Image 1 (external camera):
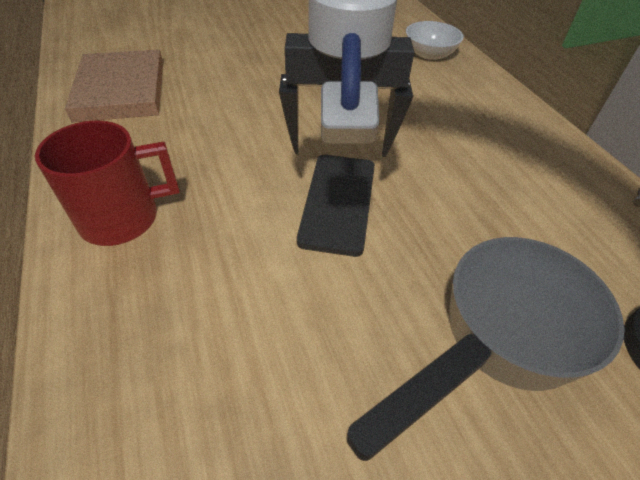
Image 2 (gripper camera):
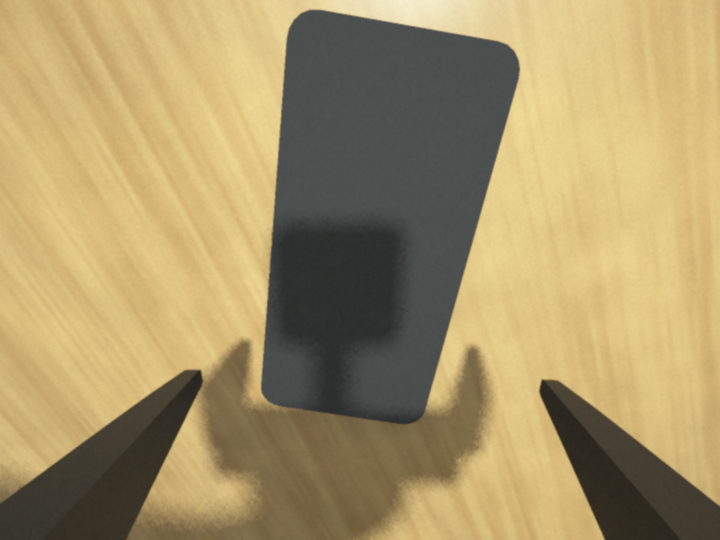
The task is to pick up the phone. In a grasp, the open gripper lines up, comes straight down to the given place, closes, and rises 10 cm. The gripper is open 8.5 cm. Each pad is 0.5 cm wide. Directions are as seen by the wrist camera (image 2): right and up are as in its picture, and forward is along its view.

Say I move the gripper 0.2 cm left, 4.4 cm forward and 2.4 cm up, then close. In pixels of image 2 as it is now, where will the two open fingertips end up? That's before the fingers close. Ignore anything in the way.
(244, 276) and (477, 281)

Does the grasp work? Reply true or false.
true

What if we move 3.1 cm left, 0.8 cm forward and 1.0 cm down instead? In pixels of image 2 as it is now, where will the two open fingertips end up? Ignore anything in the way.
(101, 402) and (411, 411)

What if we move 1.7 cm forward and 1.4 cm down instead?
(225, 407) and (513, 416)
